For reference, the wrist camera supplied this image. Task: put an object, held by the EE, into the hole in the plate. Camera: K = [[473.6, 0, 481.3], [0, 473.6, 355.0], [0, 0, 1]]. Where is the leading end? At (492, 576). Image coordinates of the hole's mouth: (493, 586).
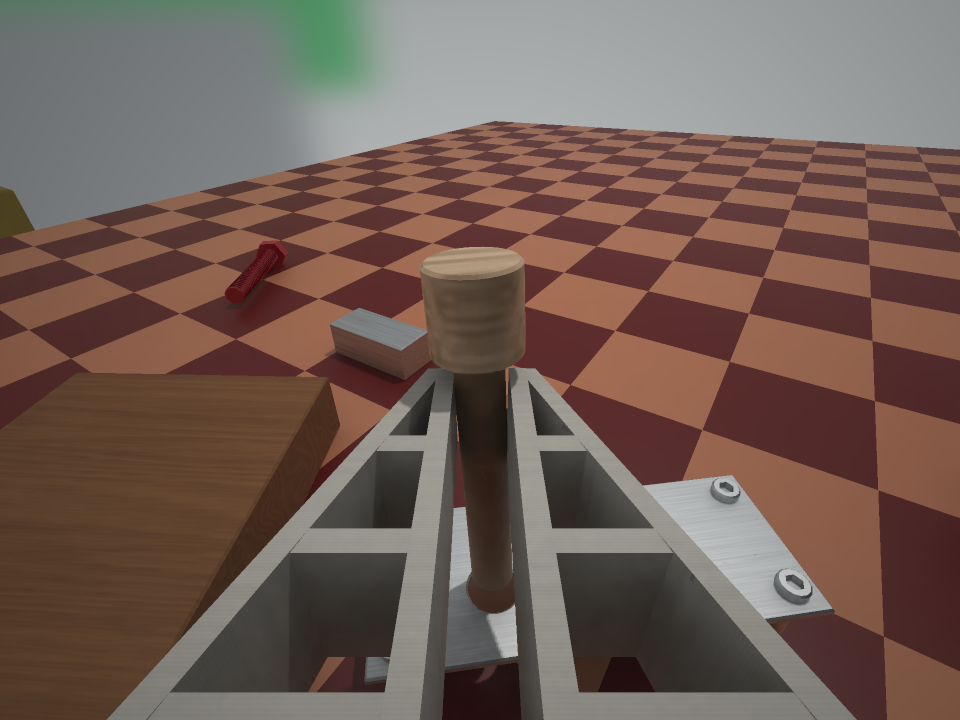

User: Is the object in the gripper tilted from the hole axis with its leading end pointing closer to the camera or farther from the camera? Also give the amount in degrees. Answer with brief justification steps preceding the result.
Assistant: If it were straight, the object would be seen about 32° from end-on
It's seen about 37° from end-on
Its top leans 37 - 32 = 5° farther from the camera, so its leading end points closer to the camera
So: closer, 5°
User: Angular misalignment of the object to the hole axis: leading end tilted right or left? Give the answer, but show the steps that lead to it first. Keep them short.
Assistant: Leading end at (492, 576)
50 mm back along its center line: (478, 363)
If it were straight, that would be at (488, 380)
The difference has a component of 9.9 px left
At about 6.55 px/mm, that's 9.9 / 6.55 = 1.5 mm
Its top leans asin(1.5 / 50) = 2° that way, so its leading end points right
So: right
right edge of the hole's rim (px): (518, 586)
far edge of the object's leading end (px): (492, 563)
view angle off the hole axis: 31°
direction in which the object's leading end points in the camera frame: [0.05, 0.89, 0.46]
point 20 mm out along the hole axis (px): (492, 525)
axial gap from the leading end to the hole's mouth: 3.6 mm
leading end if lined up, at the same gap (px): (493, 576)
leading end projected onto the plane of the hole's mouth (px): (492, 586)
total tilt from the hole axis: 6°
